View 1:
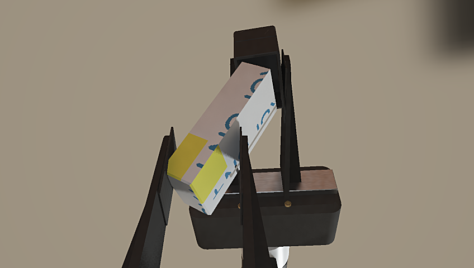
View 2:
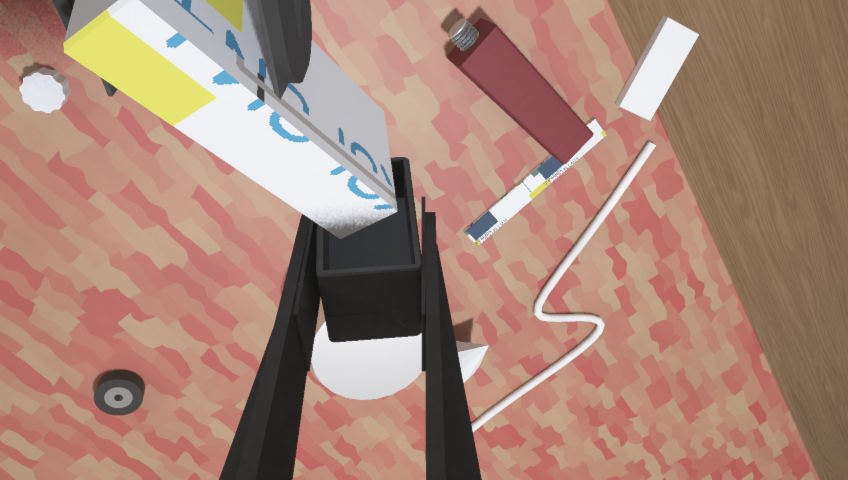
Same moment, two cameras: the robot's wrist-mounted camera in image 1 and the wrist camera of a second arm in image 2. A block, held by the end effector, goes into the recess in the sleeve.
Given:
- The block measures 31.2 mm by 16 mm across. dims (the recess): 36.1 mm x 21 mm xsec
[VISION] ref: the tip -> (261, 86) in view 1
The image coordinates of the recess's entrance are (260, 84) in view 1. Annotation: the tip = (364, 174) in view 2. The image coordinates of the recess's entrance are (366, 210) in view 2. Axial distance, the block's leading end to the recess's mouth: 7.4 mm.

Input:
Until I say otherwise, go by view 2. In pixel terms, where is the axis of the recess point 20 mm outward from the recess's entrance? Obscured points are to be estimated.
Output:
(360, 147)
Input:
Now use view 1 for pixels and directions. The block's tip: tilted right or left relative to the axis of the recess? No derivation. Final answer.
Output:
Right
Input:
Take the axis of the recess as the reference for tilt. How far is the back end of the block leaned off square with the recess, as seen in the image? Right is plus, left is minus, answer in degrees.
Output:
-32°
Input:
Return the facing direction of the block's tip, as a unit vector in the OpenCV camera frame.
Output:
[0.50, -0.75, 0.43]
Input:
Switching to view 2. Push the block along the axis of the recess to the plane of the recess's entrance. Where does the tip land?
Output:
(366, 196)
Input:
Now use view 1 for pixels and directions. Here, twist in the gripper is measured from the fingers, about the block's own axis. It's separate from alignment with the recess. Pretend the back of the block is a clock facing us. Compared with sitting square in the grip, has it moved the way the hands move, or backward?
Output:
It has moved backward, 13°.
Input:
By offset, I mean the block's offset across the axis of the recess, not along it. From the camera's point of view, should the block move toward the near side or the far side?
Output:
Toward the far side.
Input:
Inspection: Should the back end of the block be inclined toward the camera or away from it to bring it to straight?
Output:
The back end should be inclined 11° toward the camera.
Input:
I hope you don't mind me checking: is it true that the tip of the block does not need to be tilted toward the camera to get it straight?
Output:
Yes
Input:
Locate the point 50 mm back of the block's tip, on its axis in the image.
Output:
(210, 159)
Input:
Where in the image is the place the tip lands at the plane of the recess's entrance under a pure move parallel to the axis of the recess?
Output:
(260, 77)
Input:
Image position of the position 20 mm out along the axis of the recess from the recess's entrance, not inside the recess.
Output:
(263, 108)
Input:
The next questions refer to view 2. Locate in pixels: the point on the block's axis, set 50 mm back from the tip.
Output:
(204, 40)
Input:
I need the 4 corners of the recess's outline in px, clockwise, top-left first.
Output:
(323, 164), (403, 159), (415, 263), (322, 270)
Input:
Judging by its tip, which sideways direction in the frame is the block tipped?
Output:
Right
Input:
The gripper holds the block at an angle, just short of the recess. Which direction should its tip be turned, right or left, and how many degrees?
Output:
Left, 33 degrees
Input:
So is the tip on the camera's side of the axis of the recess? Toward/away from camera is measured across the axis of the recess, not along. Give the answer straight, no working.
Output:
No
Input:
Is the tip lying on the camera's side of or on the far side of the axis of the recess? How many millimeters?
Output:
Far side, 5 mm
